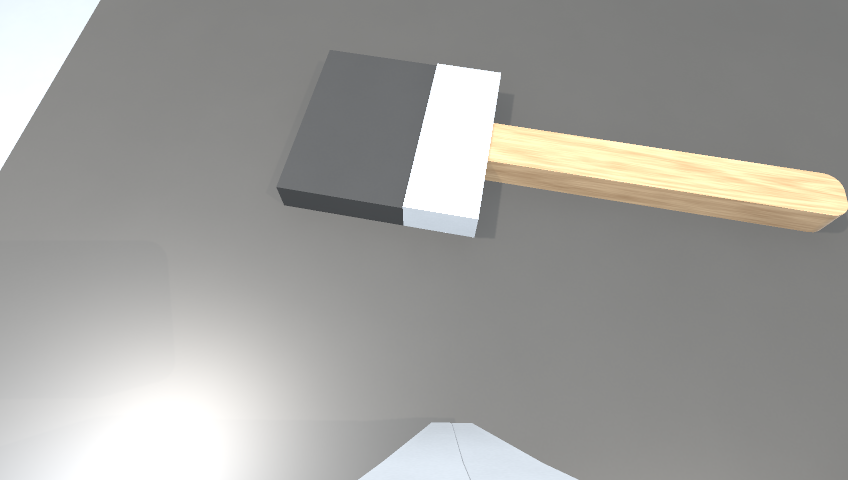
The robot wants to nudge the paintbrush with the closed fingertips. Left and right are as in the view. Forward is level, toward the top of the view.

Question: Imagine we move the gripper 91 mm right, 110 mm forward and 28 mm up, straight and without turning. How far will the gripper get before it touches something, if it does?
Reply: All the way
